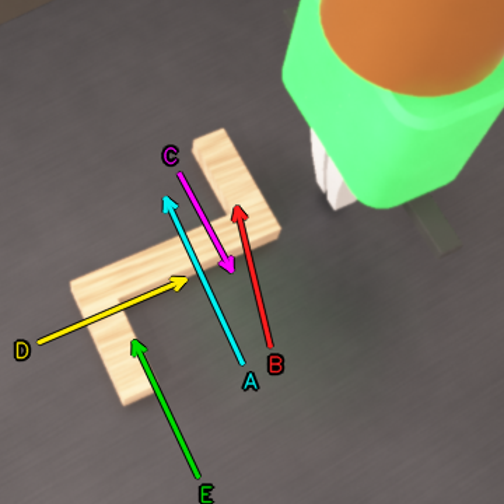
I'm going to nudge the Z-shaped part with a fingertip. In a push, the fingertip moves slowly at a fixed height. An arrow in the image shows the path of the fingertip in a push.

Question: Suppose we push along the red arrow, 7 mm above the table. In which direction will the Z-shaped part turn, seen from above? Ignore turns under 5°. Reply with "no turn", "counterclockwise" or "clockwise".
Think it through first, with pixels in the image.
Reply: The push goes from (270, 346) to (237, 208).
In the image, it goes mostly up.
The center of mass is at (176, 259).
The push's line passes right of the center of mass.
Pushing up, right of the center of mass, turns it counterclockwise.
Answer: counterclockwise
